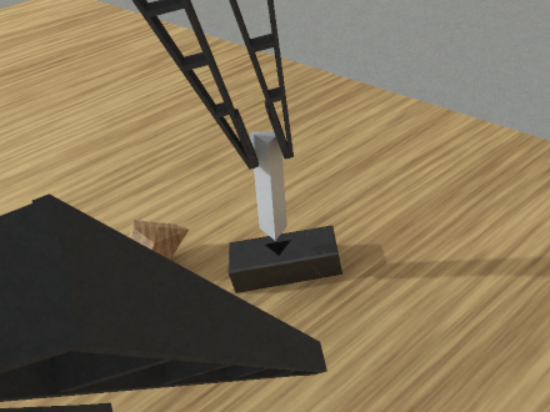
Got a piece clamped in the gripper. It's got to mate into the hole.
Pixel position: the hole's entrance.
[278, 246]
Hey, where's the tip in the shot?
[274, 231]
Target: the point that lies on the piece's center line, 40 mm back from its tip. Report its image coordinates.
[267, 152]
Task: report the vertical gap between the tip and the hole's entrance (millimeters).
11 mm
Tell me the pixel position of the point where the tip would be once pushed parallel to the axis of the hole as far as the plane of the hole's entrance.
[279, 250]
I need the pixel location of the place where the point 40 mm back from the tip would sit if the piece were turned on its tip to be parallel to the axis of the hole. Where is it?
[252, 153]
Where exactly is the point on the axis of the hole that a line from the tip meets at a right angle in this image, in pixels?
[272, 227]
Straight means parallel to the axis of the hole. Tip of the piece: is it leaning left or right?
Left.
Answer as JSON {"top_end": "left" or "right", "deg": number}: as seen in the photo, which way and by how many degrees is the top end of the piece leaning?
{"top_end": "right", "deg": 9}
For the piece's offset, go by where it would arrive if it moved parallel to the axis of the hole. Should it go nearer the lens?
No
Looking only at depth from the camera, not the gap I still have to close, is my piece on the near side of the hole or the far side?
It's on the near side.
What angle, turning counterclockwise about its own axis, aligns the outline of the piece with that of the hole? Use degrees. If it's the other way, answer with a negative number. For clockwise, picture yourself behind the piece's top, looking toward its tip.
-2
